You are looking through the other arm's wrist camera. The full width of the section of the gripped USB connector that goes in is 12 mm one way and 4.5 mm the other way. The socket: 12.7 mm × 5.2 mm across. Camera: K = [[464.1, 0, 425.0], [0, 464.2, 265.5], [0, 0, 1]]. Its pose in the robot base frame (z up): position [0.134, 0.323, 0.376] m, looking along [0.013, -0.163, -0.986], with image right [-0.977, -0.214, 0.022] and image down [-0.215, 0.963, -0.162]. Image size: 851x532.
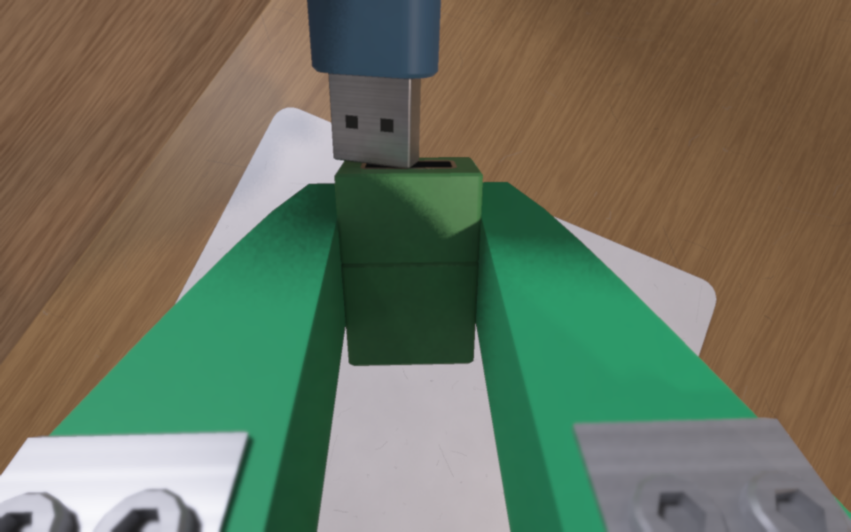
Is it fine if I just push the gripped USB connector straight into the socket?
Not yet. Tilt the gripped USB connector's rear end 5 degrees further from the camera, pivoting on its tip. Roll it 20 degrees anticlockwise, as seen from its rear end. Shift the gripped USB connector 4.8 mm to the right. Then guide it straight in.
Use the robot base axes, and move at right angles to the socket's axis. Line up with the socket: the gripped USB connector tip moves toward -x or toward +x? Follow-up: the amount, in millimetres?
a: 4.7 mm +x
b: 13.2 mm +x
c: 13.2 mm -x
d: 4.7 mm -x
d
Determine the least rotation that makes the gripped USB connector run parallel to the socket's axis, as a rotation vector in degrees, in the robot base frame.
[4, 2, 1]
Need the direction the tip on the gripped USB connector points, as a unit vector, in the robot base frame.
[-0.15, 0.78, -0.60]
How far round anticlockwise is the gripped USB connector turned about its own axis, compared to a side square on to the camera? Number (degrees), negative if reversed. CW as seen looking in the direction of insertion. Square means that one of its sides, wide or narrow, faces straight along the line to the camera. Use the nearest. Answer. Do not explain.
-23
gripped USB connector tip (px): (376, 160)
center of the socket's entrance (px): (408, 164)
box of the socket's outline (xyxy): [364, 161, 453, 168]
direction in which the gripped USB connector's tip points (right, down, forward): [-0.03, 0.88, 0.47]
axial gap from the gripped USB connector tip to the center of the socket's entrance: 0.6 mm
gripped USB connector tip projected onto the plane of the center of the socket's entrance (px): (376, 164)
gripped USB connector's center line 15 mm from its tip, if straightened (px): (371, 48)
